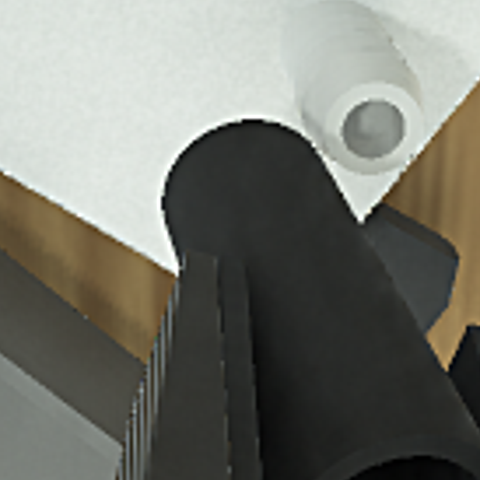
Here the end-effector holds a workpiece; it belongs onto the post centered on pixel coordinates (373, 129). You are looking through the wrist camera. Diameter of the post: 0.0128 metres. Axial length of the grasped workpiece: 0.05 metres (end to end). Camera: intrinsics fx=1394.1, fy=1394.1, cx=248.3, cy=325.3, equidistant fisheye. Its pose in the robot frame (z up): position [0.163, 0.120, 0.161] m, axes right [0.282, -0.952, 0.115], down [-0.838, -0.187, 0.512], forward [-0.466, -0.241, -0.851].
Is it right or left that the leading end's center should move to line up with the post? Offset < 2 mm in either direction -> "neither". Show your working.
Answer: Leading end at (245, 195), post at (373, 129)
Gap along the axis ≈ 2.3 mm
Pushed straight on, it lands at (242, 185)
Its miss has a component of 142.6 px left
Scale that way ≈ 10.08 px/mm
Offset = 142.6 / 10.08 = 14.1 mm
Answer: right

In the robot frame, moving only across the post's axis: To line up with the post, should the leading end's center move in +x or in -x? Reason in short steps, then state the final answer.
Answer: Move right ≈ 14.1 mm, along [0.59, -0.81, 0.00]
Move away from the camera ≈ -0.8 mm, along [-0.81, -0.59, 0.00]
x: 14.1 × 0.59 + -0.8 × -0.81 = 9.0 mm
Answer: +x

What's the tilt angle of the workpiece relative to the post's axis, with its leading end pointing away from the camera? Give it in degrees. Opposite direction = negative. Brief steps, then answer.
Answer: If it were straight, the workpiece would be seen about 26° from end-on
It's seen about 30° from end-on
Its rear end leans 30 - 26 = 4° away from the camera, so its leading end points towards the camera
Answer: -4

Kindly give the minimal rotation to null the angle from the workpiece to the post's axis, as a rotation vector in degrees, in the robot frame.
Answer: [-6, 0, 0]

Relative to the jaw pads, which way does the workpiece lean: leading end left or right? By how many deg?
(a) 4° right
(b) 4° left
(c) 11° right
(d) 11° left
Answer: d

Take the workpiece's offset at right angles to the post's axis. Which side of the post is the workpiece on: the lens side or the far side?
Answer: the far side

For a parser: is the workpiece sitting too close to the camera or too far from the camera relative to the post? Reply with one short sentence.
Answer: It is too far from the camera.

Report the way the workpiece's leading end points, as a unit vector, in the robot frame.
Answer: [0.01, 0.10, -0.99]

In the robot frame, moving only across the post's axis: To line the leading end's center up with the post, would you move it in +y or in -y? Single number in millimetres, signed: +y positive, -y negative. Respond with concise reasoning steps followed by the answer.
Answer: Move right ≈ 14.1 mm, along [0.59, -0.81, 0.00]
Move away from the camera ≈ -0.8 mm, along [-0.81, -0.59, 0.00]
y: 14.1 × -0.81 + -0.8 × -0.59 = -10.9 mm
Answer: -10.9

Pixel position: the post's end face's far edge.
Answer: (388, 171)

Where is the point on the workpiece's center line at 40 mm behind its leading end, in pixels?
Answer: (356, 440)

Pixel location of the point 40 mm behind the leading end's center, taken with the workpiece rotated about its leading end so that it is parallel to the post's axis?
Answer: (306, 430)

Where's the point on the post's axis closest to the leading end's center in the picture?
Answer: (378, 138)
